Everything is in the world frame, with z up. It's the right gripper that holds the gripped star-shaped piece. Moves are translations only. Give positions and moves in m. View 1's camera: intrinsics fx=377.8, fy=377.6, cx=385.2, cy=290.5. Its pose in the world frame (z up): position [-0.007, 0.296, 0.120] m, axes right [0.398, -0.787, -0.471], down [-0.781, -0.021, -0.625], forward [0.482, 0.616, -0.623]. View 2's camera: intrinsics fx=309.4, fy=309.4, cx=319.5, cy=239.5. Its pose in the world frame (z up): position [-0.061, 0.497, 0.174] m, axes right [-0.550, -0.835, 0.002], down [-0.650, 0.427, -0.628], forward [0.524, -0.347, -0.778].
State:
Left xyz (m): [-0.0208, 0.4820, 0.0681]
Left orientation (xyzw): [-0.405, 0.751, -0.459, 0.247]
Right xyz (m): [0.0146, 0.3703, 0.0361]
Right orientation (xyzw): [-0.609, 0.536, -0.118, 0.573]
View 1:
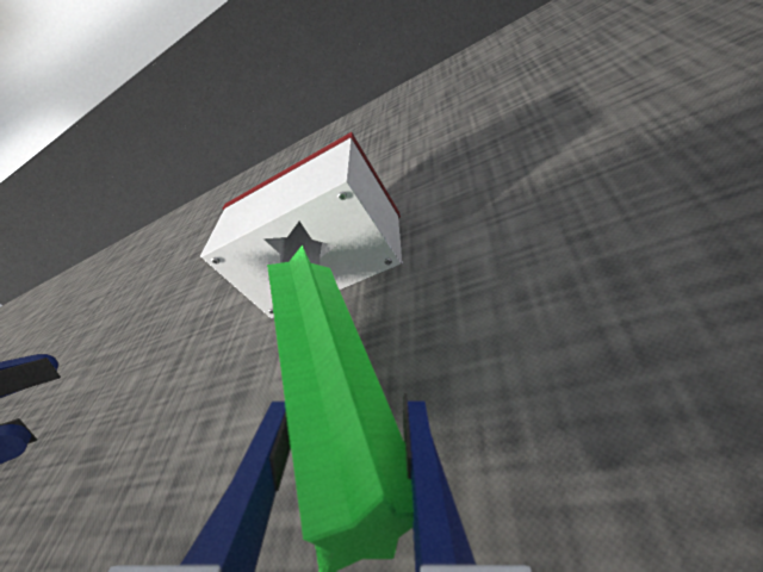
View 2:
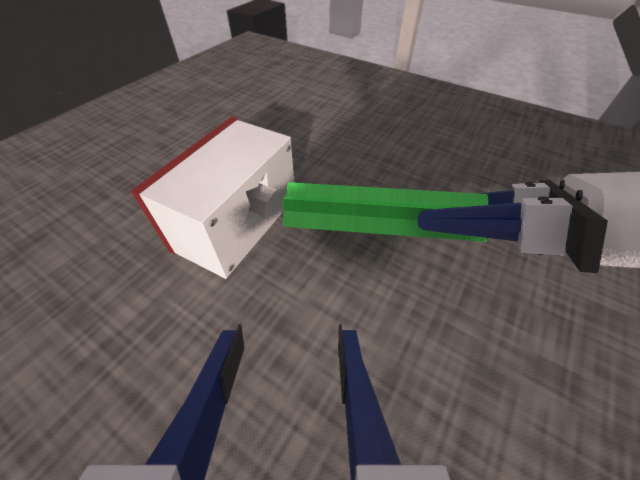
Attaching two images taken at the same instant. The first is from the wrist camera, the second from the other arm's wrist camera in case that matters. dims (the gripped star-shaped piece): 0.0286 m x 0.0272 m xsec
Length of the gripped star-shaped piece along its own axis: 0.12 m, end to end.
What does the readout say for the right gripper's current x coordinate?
0.0146 m

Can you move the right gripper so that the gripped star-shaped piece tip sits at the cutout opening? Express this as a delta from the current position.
[0.0156, 0.0111, -0.0002]
